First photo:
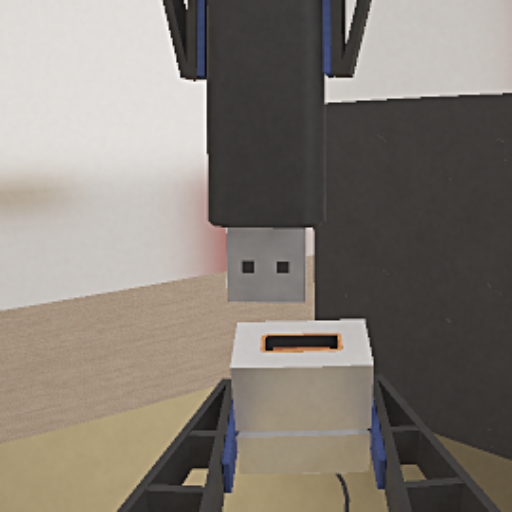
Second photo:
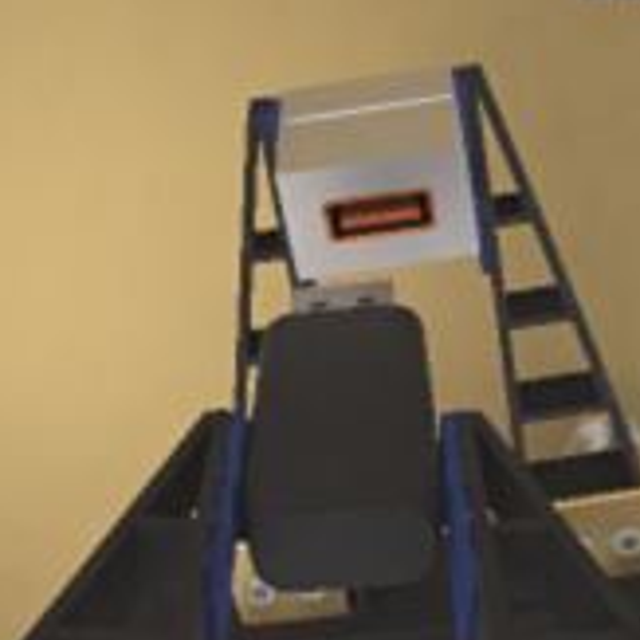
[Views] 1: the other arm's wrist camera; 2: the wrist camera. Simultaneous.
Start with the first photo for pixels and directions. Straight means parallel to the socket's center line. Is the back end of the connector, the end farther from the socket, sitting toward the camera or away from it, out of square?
Away from it

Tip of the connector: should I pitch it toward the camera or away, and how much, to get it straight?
Away, 12°

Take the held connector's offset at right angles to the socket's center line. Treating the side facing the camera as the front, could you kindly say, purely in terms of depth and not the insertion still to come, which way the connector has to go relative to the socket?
Toward the back

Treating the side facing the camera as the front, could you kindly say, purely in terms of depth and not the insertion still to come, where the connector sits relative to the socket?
In front of it

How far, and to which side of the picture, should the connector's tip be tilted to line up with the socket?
2° to the right

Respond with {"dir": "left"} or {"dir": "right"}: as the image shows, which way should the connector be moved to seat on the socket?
{"dir": "right"}
